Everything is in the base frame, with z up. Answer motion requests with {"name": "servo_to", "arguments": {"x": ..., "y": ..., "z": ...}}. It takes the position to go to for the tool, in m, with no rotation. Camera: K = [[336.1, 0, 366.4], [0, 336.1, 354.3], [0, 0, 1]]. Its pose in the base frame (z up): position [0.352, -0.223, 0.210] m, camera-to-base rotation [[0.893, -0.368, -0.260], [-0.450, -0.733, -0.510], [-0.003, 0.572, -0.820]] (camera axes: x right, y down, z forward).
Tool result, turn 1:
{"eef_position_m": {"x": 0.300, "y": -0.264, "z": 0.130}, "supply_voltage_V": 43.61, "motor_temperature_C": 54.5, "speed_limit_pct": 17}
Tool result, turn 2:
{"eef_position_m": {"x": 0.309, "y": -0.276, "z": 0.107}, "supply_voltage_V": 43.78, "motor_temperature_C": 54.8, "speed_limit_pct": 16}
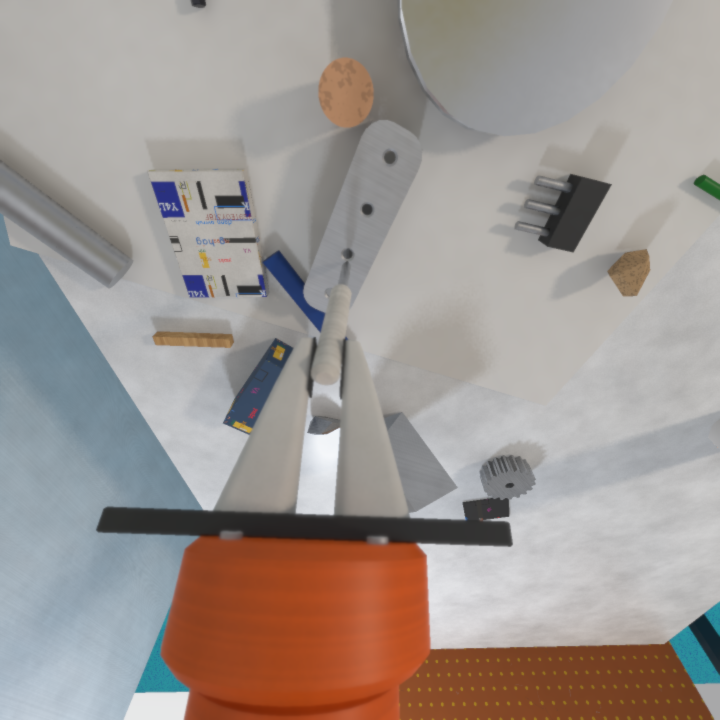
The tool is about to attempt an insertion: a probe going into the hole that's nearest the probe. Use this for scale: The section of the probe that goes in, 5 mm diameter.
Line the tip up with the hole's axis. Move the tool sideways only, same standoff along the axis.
{"name": "servo_to", "arguments": {"x": 0.311, "y": -0.273, "z": 0.107}}

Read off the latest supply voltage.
43.78 V
